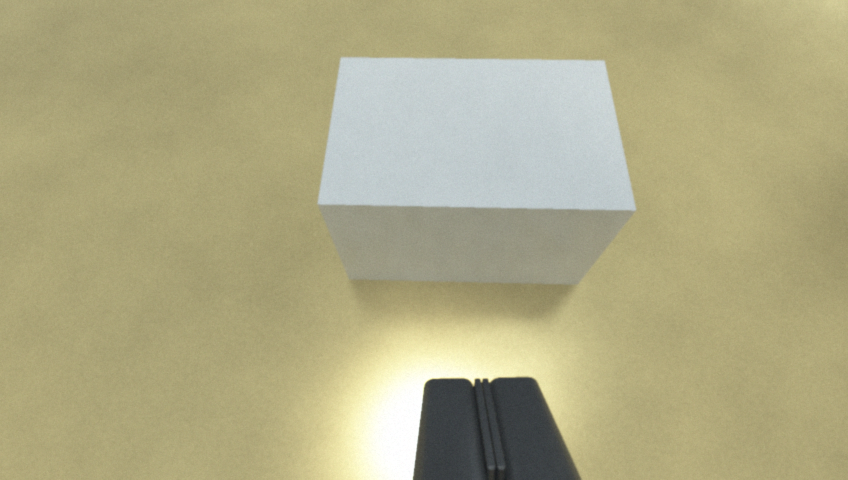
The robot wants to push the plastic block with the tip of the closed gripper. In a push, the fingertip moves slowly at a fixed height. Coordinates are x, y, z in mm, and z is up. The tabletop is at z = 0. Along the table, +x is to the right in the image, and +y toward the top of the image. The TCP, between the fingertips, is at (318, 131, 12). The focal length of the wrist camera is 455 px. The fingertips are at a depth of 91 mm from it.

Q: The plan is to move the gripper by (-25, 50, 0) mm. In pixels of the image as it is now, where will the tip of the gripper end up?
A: (368, 203)

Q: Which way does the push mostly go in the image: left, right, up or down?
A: up

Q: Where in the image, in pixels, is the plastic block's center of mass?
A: (466, 178)

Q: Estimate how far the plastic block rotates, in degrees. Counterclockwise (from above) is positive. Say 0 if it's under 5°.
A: -33
